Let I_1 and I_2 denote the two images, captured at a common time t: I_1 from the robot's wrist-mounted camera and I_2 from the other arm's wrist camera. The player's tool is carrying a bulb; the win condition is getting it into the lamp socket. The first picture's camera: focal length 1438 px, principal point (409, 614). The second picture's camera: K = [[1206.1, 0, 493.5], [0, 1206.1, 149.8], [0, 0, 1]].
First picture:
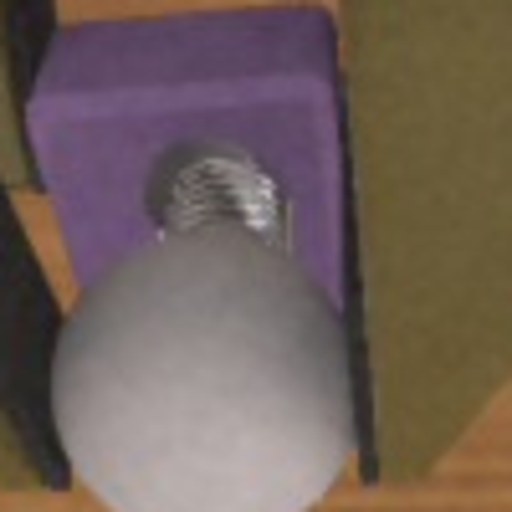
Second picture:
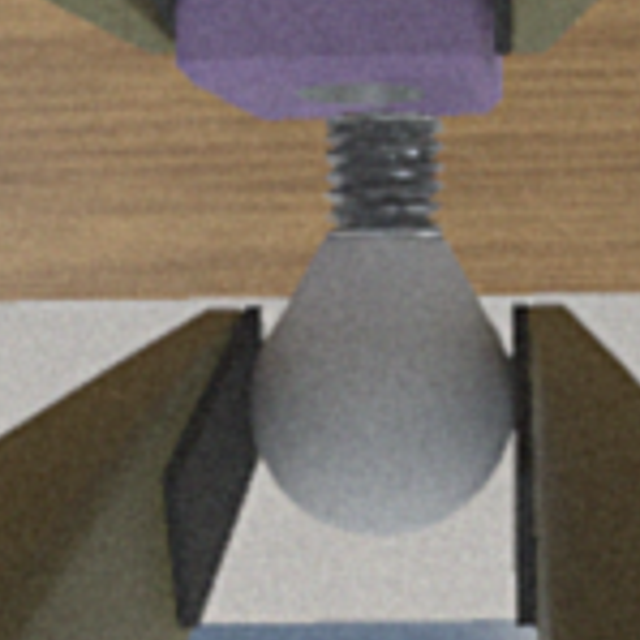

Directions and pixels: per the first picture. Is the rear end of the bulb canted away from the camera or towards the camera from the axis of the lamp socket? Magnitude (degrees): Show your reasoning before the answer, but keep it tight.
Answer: Leading end at (231, 209)
30 mm back along its center line: (205, 414)
If it were straight, that would be at (205, 414)
The difference has a component of 0.0 px away from the camera
At about 9.47 px/mm, that's 0.0 / 9.47 = 0.0 mm
Its rear end leans asin(0.0 / 30) = 0° that way
Answer: 0°
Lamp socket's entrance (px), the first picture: (209, 197)
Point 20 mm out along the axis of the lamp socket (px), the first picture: (191, 323)
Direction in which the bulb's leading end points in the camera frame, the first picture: [-0.01, -0.74, 0.67]
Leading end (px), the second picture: (384, 118)
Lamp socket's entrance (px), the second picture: (361, 94)
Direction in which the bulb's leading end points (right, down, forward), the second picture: [-0.01, -0.99, 0.12]
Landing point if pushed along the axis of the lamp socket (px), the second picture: (384, 93)
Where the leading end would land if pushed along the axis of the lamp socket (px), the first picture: (233, 194)
